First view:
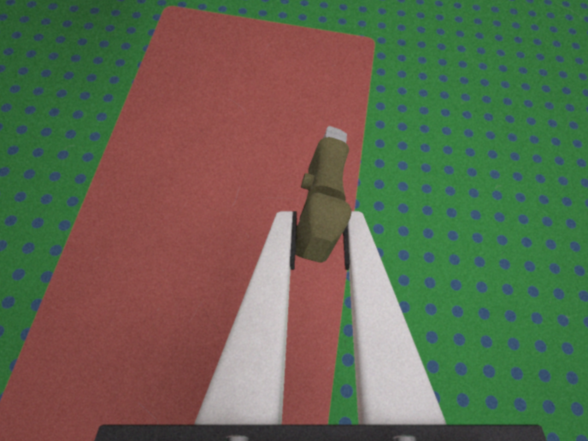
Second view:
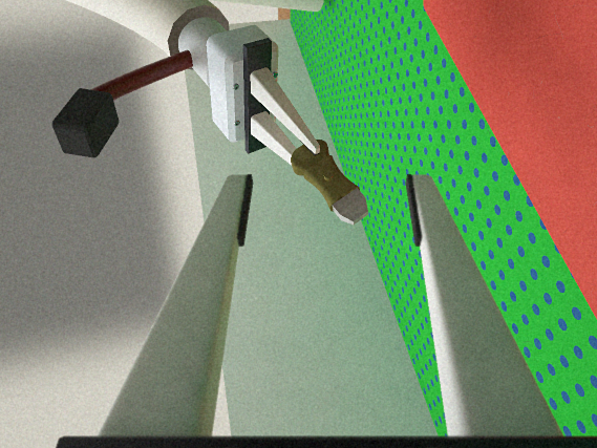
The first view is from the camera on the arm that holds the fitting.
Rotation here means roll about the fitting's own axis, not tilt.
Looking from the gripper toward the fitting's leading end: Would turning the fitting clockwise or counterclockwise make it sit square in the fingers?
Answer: Counterclockwise
